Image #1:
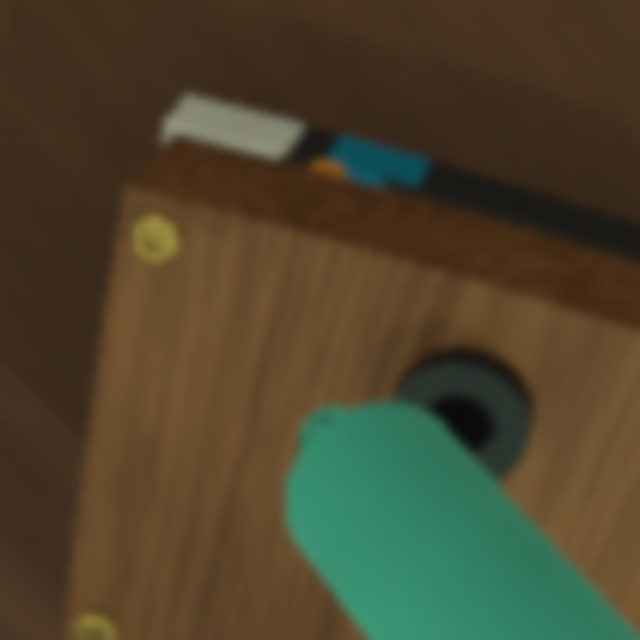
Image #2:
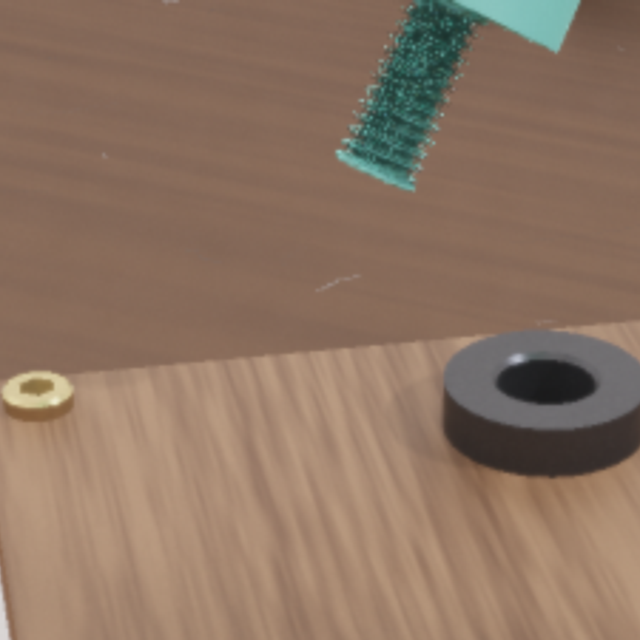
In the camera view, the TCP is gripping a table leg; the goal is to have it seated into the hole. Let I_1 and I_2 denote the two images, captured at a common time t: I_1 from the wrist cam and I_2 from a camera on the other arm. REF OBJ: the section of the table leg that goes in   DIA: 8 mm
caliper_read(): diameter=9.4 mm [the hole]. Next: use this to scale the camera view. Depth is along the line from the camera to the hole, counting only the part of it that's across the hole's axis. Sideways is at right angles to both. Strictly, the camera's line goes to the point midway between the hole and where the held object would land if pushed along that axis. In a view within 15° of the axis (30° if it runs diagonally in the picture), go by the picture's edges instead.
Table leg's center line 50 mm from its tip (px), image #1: (488, 625)
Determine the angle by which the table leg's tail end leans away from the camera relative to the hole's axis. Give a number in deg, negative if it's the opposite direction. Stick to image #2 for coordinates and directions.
21
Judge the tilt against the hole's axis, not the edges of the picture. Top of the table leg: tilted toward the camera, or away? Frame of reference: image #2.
Away
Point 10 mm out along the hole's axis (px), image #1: (446, 467)
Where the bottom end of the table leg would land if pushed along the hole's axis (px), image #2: (376, 364)
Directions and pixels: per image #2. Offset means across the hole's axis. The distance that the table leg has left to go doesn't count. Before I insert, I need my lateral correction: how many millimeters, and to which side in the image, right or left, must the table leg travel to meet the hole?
16.1 mm, right
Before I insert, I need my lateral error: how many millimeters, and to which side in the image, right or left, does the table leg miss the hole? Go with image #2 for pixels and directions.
16.1 mm, left
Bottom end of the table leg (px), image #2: (373, 174)
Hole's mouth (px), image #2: (546, 377)
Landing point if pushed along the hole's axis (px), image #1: (359, 360)
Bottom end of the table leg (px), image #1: (327, 434)
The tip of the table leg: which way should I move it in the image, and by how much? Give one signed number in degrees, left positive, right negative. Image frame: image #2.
-24°
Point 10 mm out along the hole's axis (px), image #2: (549, 282)
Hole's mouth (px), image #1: (457, 428)
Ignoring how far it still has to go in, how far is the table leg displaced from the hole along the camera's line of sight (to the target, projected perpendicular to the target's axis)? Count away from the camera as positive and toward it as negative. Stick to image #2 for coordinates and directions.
+2.1 mm
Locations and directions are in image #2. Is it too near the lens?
No
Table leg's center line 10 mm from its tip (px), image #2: (419, 71)
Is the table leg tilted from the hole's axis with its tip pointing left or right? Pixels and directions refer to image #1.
Left
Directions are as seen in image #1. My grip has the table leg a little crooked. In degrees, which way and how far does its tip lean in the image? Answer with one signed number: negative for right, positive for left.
27°
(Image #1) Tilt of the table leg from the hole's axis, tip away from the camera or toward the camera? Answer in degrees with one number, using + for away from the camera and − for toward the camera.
16
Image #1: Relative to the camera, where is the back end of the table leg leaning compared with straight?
Toward the camera
